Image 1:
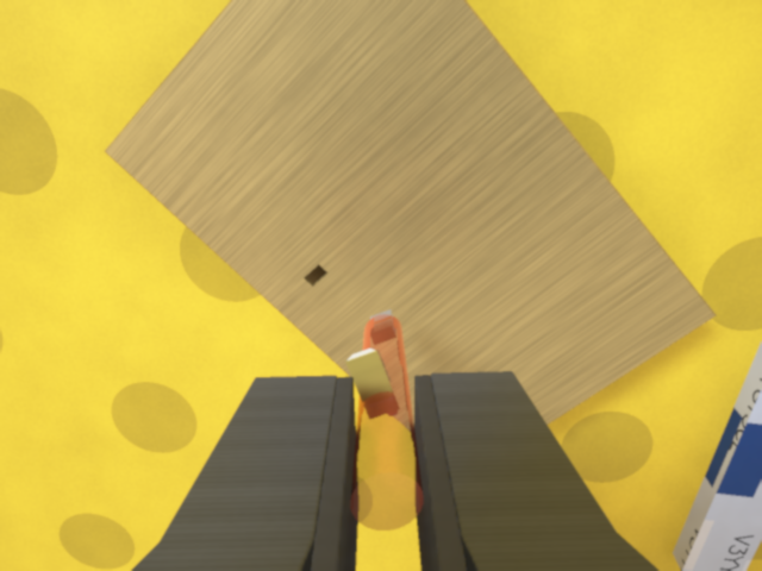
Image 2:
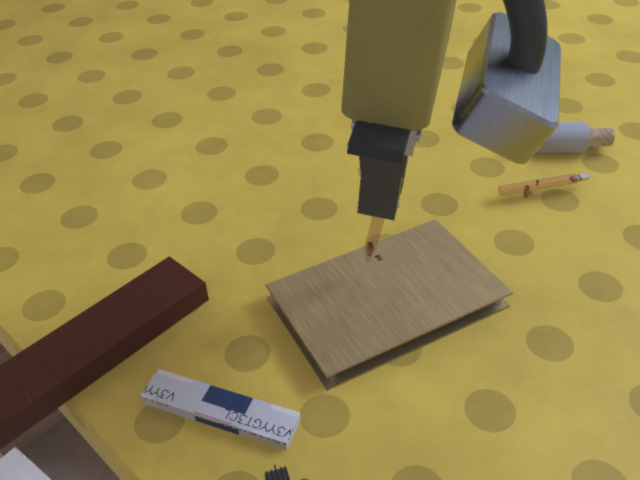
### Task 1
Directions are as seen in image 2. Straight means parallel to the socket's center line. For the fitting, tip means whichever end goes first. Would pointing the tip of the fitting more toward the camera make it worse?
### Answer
No

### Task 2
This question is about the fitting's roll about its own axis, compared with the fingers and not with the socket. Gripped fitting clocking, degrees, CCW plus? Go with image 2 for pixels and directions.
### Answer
+19°

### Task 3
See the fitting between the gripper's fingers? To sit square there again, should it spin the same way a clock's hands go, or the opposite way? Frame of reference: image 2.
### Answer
It should spin the same way as a clock's hands, by 19°.

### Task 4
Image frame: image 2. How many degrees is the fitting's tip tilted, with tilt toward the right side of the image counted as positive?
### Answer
-9°

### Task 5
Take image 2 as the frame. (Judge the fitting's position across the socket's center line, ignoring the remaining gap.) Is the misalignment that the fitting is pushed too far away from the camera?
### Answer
No

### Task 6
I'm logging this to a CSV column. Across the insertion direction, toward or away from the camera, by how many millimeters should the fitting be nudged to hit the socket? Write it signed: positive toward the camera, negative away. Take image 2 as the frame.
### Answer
-14.6

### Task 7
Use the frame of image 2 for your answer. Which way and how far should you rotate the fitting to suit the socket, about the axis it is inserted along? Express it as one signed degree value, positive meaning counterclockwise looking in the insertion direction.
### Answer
+22°

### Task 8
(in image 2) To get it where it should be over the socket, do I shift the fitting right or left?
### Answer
right

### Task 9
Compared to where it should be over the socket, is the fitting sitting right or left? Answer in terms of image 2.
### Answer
left

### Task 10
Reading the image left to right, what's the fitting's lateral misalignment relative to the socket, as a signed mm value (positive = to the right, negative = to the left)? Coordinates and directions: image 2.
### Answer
-6.7 mm
